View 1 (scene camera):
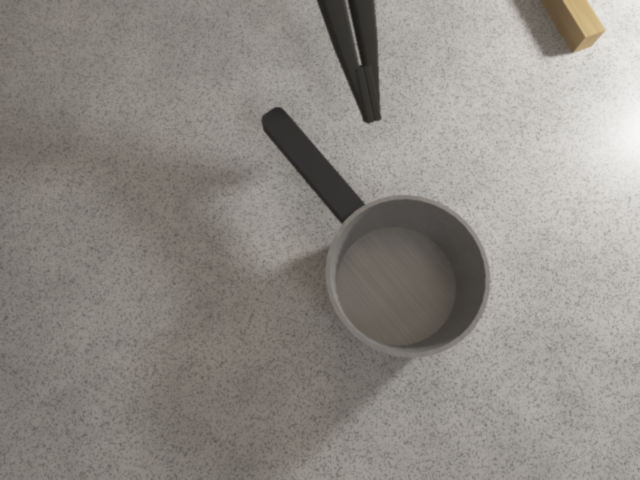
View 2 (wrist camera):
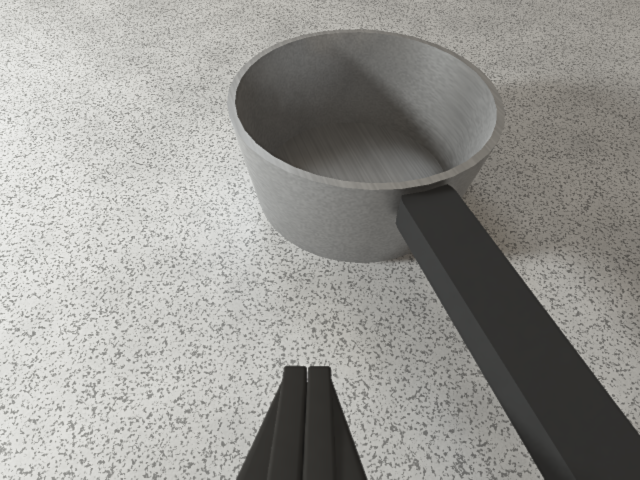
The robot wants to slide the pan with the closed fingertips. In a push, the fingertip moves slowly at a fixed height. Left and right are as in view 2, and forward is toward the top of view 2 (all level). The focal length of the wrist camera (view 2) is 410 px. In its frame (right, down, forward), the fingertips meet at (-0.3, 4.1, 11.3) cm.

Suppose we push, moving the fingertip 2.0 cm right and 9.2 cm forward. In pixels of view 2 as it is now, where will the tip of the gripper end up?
(360, 164)

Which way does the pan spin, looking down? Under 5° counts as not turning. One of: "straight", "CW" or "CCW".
straight

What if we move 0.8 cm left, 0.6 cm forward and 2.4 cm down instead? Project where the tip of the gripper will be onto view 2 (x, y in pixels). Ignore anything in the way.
(284, 394)

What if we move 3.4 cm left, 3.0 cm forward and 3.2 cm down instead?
(219, 336)
